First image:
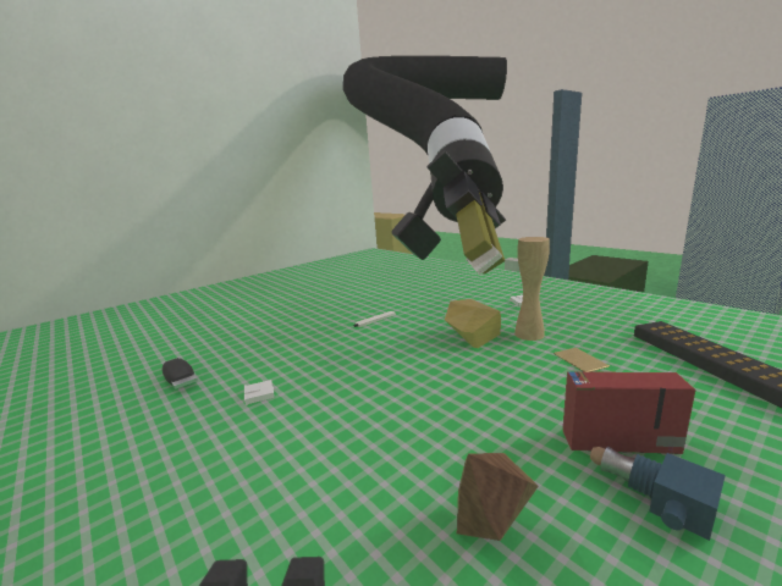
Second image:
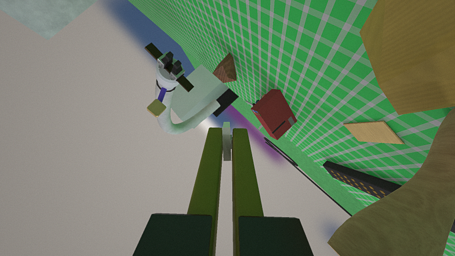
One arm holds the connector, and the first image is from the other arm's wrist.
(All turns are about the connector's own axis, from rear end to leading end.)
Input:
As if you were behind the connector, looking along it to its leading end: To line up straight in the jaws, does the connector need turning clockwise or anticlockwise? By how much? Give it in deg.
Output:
3° clockwise
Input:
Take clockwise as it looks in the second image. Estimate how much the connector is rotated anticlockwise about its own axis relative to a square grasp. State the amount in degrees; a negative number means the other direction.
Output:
3
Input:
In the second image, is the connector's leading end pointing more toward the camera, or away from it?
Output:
away
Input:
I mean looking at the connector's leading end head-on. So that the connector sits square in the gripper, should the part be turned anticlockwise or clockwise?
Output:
anticlockwise
